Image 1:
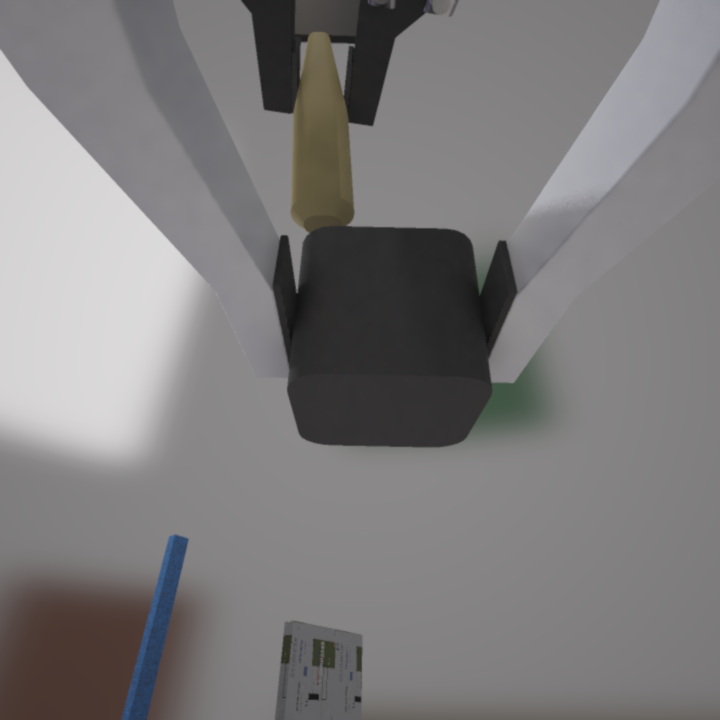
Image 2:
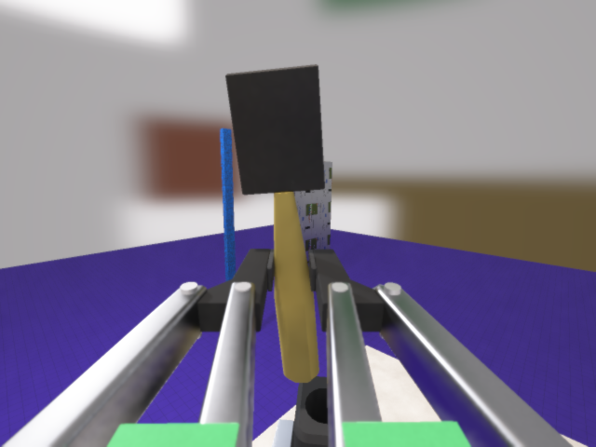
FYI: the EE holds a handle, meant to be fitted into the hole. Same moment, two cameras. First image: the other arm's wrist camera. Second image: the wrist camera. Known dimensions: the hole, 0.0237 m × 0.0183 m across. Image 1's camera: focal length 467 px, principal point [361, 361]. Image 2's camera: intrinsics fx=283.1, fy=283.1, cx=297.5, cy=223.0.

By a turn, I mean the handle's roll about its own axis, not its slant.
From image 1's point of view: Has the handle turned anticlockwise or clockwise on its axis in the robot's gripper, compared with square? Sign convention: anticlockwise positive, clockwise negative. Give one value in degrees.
4
